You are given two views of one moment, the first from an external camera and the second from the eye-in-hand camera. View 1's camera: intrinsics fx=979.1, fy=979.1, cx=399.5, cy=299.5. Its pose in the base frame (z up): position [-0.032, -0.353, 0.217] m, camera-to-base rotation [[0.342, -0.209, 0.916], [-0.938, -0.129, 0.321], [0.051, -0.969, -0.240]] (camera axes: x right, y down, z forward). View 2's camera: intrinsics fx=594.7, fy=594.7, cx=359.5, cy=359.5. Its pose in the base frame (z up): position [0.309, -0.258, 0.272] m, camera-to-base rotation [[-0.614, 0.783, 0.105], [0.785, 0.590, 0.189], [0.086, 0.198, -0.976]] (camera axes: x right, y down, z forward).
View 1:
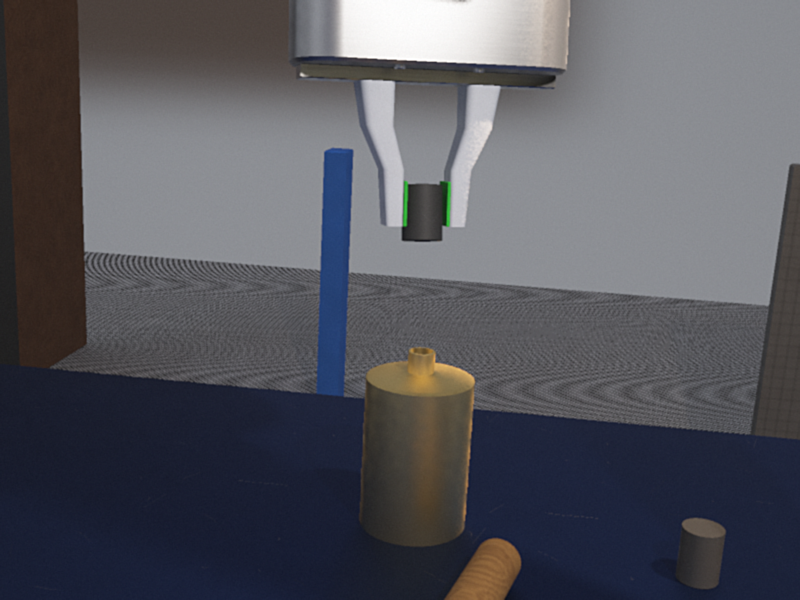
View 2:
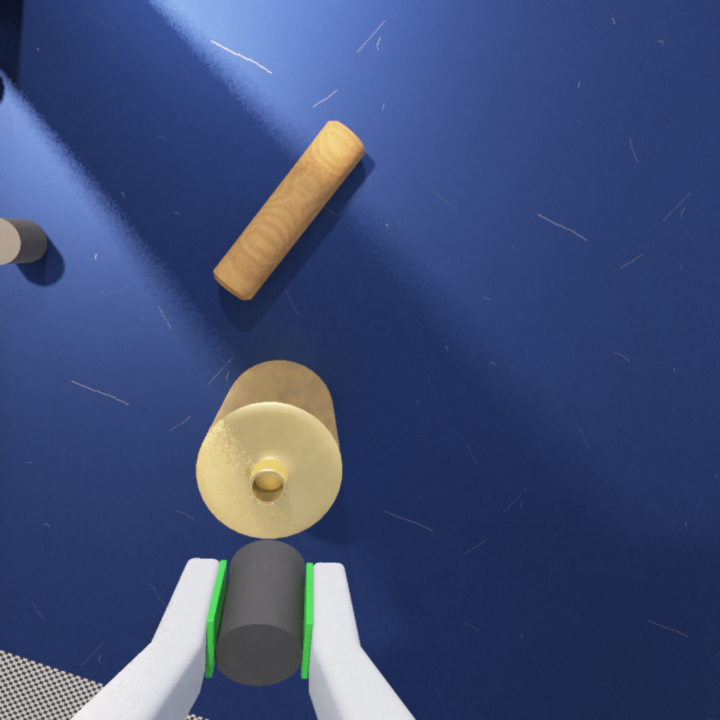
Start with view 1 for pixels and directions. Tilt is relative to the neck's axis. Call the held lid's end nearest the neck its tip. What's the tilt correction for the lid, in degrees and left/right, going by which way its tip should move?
3° left
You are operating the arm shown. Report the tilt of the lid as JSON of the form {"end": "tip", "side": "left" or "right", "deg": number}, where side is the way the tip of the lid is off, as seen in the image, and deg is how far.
{"end": "tip", "side": "right", "deg": 3}
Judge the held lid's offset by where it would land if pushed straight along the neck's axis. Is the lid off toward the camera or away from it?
toward
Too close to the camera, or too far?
Too close.
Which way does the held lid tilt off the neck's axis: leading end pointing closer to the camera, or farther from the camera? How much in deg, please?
Closer, 13°
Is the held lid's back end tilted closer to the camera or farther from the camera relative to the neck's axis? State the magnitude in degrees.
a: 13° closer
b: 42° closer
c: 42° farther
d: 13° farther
d
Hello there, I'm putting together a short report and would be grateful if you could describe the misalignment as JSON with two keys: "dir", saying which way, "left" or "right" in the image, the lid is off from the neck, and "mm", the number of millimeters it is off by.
{"dir": "left", "mm": 3}
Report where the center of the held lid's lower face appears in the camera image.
[422, 240]
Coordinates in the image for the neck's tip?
[421, 350]
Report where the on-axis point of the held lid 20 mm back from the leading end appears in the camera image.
[422, 196]
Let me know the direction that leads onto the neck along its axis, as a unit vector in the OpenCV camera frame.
[-0.05, 0.97, 0.24]
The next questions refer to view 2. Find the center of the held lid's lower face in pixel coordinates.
[268, 568]
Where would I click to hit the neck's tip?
[267, 487]
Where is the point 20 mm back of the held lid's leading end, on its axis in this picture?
[260, 636]
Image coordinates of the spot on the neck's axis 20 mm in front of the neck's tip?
[263, 514]
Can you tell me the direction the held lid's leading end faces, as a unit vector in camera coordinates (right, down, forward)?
[-0.06, -0.42, 0.91]
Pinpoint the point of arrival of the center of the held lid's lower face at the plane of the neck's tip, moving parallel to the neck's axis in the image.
[278, 483]
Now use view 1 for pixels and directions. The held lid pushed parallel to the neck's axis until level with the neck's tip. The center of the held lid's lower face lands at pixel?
[415, 352]
